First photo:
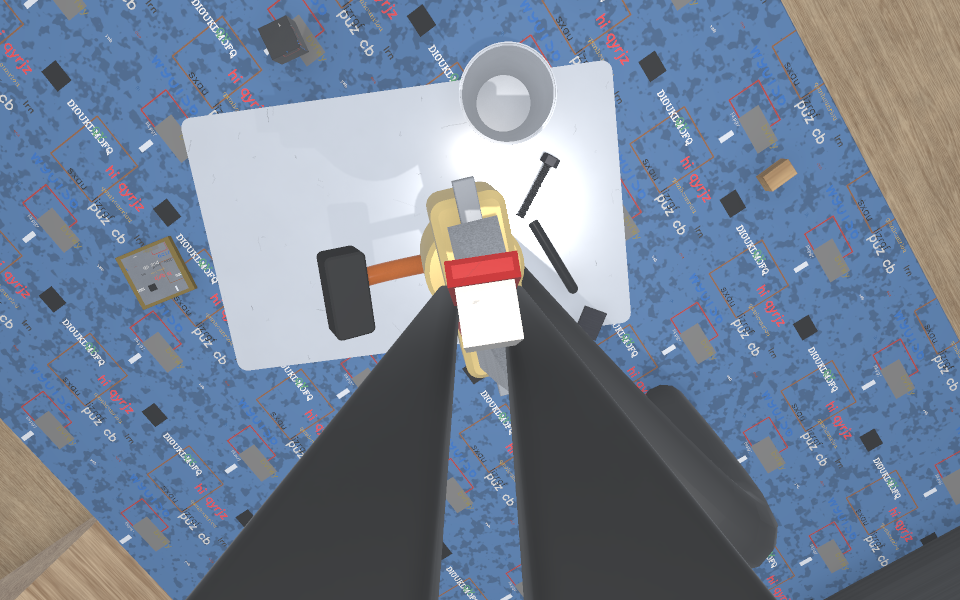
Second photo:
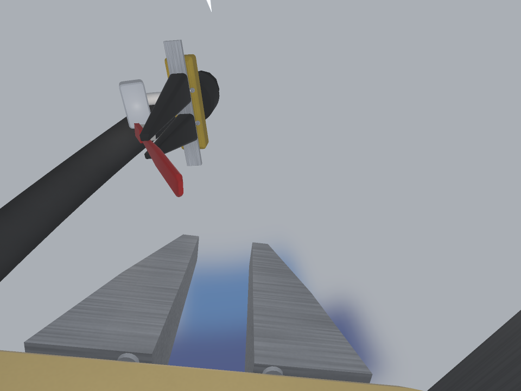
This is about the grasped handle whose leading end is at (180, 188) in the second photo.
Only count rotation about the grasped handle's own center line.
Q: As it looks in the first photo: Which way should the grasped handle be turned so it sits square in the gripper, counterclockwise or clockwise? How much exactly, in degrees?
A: 9 degrees clockwise

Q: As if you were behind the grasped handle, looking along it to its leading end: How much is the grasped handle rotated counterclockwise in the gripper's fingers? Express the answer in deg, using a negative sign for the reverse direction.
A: 9

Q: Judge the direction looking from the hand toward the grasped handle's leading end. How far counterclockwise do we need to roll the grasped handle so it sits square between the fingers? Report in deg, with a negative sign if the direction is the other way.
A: -9
